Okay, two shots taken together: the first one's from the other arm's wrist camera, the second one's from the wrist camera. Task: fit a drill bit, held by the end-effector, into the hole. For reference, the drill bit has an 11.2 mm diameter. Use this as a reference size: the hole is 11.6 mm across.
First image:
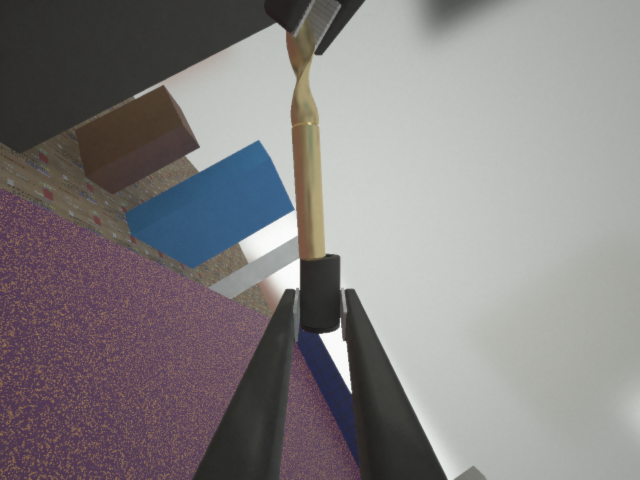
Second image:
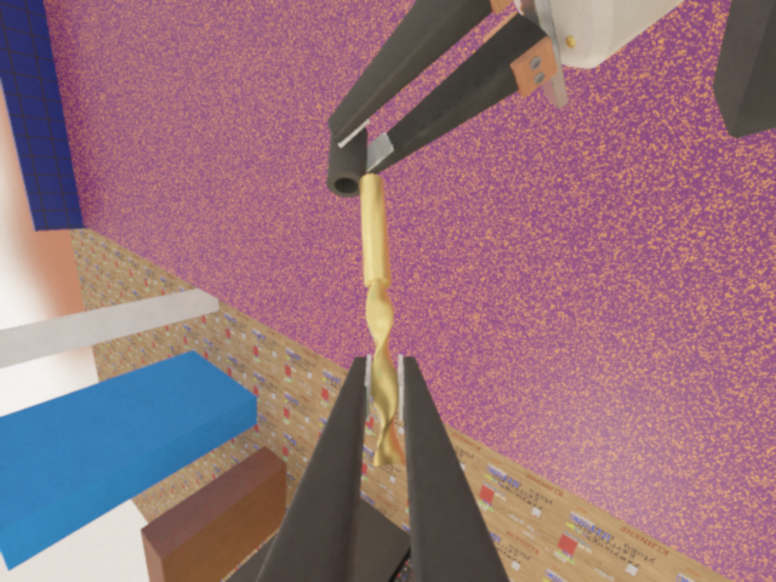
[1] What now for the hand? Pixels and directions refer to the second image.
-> Tilt the drill bit's rear end 4 deg left, pivoting on its leading end. Shift the drill bit 11.7 mm left and 5.7 mm farther from the camera. Then guide it straight in.
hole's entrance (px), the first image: (319, 255)
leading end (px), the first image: (312, 258)
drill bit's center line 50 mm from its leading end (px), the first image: (305, 134)
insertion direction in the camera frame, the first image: [0.00, 1.00, 0.07]
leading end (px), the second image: (371, 180)
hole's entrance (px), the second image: (346, 185)
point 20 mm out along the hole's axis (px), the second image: (344, 221)
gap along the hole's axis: 0.5 mm
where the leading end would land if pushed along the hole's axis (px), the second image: (371, 179)
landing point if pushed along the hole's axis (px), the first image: (312, 259)
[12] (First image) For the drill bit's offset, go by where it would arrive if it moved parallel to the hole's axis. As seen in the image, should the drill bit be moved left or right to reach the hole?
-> Right
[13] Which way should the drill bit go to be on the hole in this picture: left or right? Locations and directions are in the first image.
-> right
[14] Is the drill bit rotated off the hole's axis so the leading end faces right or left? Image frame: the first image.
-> right
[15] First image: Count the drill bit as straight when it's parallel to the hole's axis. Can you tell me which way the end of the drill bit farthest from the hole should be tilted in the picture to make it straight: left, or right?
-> Right
